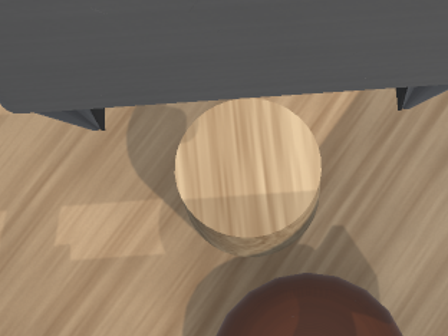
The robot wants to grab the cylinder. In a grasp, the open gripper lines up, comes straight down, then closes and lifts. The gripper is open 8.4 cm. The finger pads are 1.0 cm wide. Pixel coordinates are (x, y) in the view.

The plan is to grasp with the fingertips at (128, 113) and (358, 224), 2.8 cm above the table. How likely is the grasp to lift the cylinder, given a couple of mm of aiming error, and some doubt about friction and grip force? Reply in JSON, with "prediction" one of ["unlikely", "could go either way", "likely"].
{"prediction": "could go either way"}
